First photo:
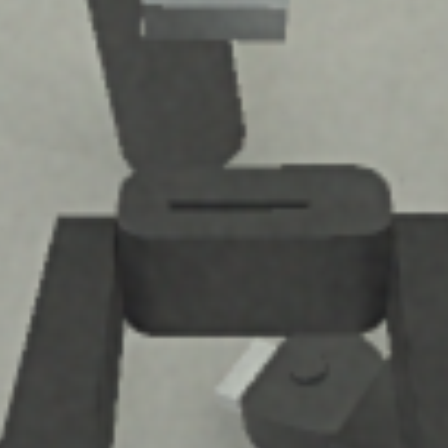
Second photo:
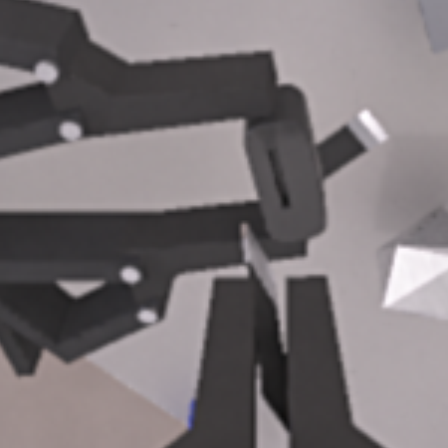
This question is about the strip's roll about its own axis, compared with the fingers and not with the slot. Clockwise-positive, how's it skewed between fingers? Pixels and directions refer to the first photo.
-20.5°

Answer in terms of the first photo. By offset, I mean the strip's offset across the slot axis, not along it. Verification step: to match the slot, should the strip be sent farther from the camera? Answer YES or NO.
YES

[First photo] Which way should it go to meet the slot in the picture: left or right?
Right

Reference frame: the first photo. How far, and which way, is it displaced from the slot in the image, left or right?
2.6 mm left

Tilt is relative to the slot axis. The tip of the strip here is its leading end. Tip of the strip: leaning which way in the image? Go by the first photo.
Left

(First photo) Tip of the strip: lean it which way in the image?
Right

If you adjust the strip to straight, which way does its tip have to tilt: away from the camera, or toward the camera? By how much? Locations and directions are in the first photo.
Away from the camera, 3.8 degrees

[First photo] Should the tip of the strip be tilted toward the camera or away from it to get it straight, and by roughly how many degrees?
Away from the camera, 3.8°

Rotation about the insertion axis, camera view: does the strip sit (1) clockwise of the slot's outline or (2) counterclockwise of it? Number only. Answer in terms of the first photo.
2

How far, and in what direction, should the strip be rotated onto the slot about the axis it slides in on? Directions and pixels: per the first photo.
9.6 degrees clockwise

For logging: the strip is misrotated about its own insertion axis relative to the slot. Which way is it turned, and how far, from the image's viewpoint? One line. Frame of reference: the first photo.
counterclockwise 9.6 degrees
